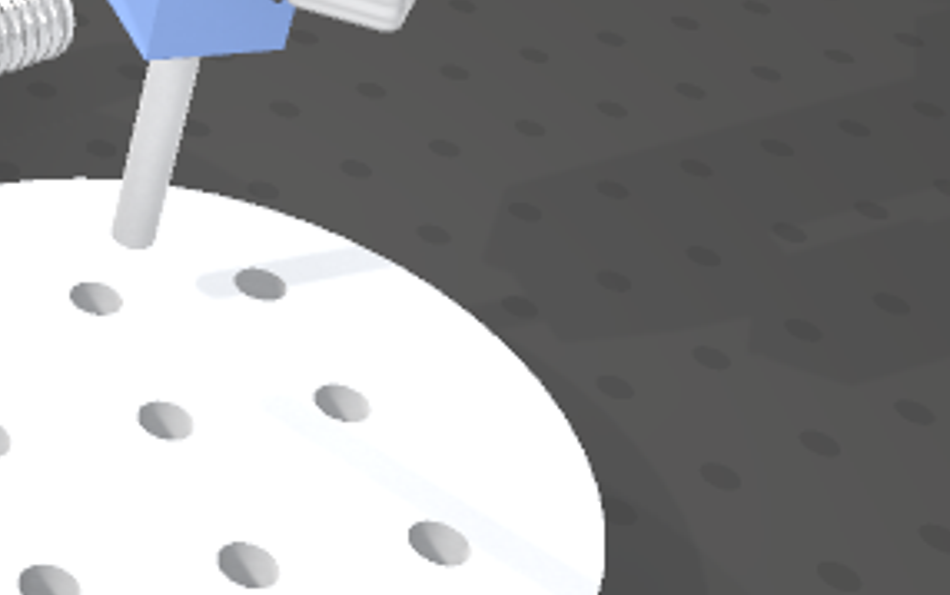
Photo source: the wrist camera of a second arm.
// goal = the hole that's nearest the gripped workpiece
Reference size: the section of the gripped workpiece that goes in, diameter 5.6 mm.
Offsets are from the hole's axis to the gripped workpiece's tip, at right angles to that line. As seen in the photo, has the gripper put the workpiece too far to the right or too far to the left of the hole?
It has put it too far to the right.
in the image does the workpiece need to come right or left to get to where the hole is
left
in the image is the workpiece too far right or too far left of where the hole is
too far right
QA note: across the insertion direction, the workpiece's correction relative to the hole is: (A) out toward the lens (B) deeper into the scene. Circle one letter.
B
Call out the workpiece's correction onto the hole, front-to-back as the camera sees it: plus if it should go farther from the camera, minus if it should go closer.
+1.2 mm
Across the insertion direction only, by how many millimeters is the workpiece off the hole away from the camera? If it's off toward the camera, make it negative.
-1.2 mm
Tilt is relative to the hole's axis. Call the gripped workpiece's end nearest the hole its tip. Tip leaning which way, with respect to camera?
Away from the camera.
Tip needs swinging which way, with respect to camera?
Toward the camera.
